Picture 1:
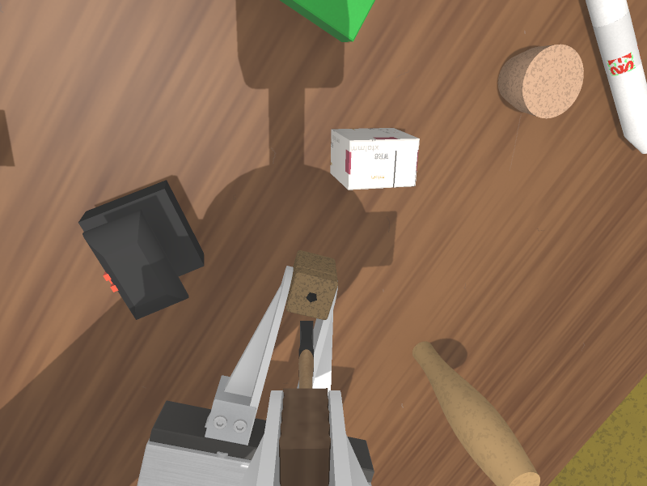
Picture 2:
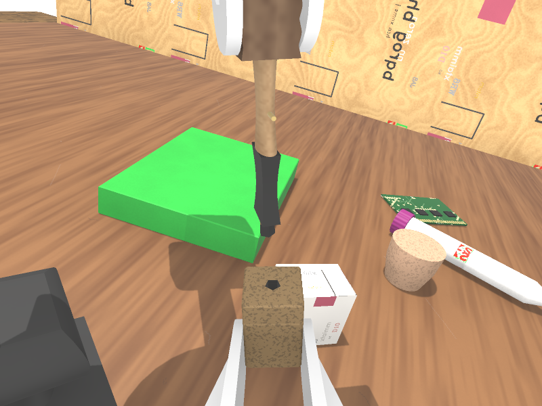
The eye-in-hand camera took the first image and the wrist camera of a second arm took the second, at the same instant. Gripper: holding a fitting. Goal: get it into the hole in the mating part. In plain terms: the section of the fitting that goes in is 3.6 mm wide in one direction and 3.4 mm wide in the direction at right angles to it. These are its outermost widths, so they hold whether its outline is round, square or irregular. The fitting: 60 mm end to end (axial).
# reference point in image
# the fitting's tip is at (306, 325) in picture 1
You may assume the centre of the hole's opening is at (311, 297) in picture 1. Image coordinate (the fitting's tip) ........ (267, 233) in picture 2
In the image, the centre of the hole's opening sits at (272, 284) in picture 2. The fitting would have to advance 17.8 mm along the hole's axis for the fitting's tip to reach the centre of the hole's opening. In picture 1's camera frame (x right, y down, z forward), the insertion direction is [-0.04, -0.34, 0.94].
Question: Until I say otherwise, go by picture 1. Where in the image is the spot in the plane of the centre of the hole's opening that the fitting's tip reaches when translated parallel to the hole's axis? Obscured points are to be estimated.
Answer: (307, 300)
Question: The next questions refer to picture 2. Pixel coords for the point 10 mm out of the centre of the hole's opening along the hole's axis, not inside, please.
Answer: (272, 254)
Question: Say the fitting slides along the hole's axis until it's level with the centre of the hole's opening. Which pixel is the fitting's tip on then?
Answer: (267, 289)
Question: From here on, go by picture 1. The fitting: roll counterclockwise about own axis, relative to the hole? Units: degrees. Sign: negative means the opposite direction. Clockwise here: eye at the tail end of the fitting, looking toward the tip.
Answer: +15
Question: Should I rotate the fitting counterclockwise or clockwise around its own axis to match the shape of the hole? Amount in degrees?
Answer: Clockwise, 15°
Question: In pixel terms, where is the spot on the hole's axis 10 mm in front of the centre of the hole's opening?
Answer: (311, 310)
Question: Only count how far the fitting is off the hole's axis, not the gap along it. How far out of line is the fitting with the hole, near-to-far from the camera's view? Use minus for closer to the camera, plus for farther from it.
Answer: +1 mm
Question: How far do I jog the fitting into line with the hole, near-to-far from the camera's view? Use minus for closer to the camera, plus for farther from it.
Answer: -1 mm
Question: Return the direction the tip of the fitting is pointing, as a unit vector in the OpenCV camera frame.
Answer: [-0.04, -0.34, 0.94]
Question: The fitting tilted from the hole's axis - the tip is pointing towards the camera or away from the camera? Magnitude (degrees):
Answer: 0°
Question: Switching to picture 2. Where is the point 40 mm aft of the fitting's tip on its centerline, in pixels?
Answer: (264, 58)
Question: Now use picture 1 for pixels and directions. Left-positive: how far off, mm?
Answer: 2 mm
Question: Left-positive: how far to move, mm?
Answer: -2 mm
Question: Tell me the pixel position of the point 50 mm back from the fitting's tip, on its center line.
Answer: (305, 434)
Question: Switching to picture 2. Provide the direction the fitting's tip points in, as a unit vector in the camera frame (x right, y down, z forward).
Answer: [0.00, 0.86, 0.51]
